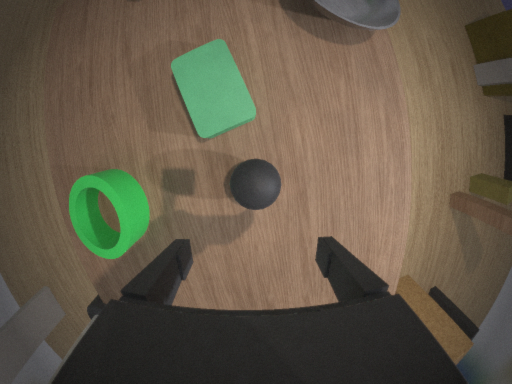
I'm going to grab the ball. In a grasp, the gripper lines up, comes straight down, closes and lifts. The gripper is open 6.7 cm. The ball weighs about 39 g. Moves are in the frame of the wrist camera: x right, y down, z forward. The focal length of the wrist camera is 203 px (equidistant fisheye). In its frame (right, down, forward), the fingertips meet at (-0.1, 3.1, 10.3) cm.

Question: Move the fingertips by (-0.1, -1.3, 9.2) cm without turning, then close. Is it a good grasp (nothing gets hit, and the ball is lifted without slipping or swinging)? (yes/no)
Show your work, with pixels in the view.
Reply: Open fingertips: (219, 210) and (288, 209)
Their height above the table: 3.3 cm
Way in: clear.
The fingers overlap it by 1.0 cm from their tips.
They meet a corner or a slope.
That's too steep for friction to hold.
Answer: no

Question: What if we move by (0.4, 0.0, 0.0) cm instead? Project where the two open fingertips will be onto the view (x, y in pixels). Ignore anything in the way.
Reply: (198, 251) and (322, 248)

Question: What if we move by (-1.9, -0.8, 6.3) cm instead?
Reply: (193, 220) and (272, 219)

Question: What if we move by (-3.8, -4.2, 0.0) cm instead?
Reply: (130, 173) and (244, 169)

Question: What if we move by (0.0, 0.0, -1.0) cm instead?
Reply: (185, 256) and (321, 254)

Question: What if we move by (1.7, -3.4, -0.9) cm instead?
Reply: (218, 186) and (353, 184)

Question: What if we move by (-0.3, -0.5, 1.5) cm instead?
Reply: (194, 236) and (305, 234)

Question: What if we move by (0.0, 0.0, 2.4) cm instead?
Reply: (202, 240) and (305, 238)

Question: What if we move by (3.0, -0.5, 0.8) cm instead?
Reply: (248, 240) and (359, 234)
